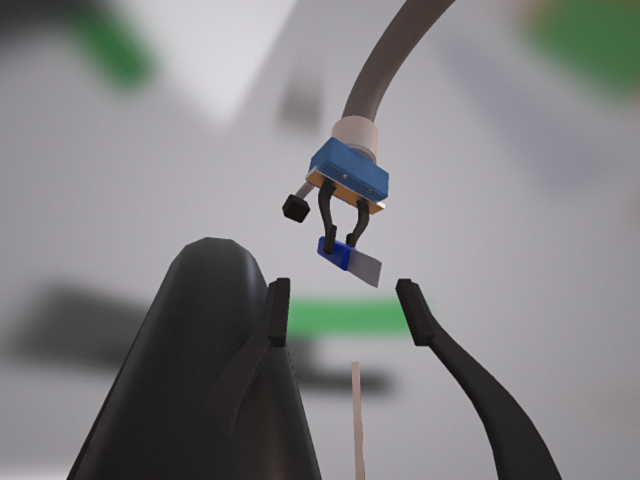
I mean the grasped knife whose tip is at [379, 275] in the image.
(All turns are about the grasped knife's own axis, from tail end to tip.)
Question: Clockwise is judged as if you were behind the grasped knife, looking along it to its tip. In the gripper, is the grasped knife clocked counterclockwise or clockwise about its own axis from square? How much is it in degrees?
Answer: 16 deg clockwise
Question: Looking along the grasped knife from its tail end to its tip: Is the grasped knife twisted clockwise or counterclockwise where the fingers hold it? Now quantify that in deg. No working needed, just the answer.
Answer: 16 deg clockwise
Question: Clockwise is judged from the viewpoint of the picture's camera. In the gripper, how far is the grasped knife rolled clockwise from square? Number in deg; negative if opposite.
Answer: -16
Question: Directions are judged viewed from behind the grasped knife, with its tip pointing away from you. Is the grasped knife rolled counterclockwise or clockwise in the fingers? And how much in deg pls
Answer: 16 deg clockwise
